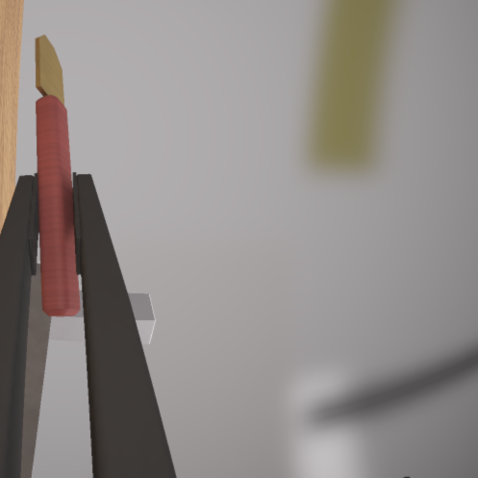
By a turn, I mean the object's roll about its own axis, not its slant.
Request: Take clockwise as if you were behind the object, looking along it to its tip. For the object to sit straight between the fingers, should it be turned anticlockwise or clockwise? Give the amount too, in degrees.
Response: clockwise, 22°
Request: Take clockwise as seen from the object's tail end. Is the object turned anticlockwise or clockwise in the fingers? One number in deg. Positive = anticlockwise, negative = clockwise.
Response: +22
